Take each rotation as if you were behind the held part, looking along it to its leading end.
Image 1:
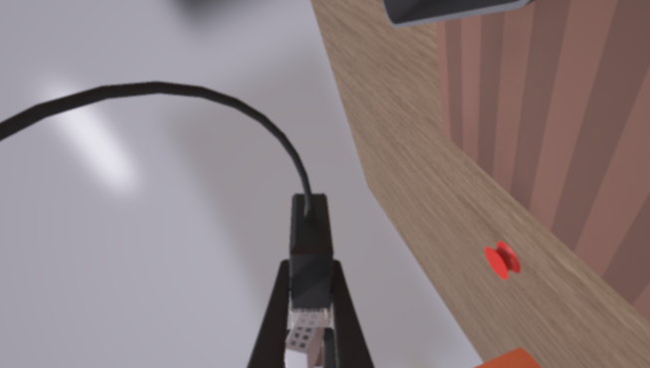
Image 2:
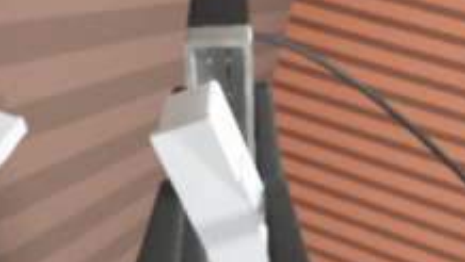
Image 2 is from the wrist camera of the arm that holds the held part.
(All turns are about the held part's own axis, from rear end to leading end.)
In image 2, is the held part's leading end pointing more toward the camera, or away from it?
Away
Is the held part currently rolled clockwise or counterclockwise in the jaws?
Counterclockwise
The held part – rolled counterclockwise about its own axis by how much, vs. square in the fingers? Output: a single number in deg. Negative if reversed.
+21.8
